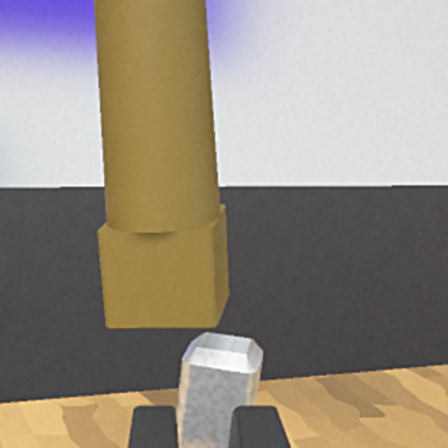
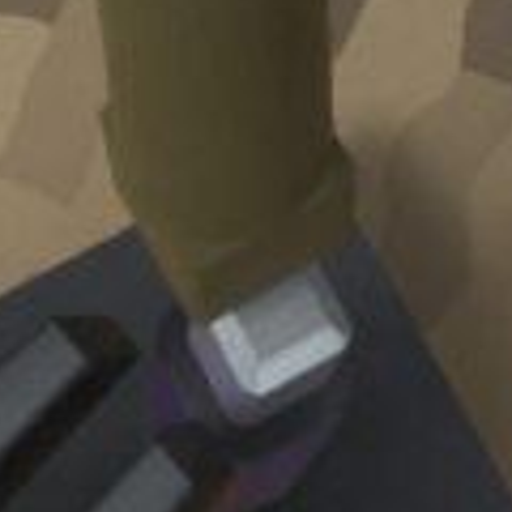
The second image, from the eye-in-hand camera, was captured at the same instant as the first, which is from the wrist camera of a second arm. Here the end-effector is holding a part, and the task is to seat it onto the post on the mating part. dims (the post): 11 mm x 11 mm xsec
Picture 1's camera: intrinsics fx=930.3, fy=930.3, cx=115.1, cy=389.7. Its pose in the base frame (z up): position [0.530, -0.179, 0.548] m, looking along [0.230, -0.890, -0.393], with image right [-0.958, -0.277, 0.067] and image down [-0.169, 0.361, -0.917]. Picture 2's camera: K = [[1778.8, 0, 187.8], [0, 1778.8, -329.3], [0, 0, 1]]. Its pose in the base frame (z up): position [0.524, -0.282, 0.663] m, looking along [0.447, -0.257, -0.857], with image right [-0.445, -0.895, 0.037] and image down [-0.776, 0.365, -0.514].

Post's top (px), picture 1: (224, 342)
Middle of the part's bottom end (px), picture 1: (169, 311)
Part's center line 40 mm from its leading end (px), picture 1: (150, 23)
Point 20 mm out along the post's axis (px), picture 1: (241, 208)
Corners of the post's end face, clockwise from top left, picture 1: (204, 331), (253, 338), (246, 355), (195, 347)
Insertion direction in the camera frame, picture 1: [-0.07, 0.92, 0.39]
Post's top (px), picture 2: (275, 307)
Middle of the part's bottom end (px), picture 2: (231, 206)
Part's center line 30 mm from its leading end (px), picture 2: (218, 55)
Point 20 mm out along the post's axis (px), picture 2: (295, 253)
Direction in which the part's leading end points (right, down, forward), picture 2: [0.05, 0.62, 0.79]
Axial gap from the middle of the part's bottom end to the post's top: 3.5 mm
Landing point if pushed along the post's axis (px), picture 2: (229, 216)
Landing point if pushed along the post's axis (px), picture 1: (167, 333)
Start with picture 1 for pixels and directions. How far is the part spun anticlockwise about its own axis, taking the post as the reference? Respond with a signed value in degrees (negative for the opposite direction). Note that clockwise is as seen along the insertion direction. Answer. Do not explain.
2
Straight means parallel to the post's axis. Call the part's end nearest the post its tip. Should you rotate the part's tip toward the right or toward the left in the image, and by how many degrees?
Toward the left, 9°
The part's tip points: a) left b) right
b
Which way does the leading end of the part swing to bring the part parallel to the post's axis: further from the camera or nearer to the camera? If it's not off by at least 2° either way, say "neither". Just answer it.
neither
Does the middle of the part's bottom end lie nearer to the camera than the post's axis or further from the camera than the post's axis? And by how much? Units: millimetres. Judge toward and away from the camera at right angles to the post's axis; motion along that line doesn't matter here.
Further, 1.4 mm
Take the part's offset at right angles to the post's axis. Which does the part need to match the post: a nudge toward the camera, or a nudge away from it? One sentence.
It needs a nudge toward the camera.
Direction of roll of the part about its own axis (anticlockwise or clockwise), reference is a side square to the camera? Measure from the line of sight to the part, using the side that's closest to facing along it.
Clockwise
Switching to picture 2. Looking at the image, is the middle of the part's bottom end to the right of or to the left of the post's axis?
Left
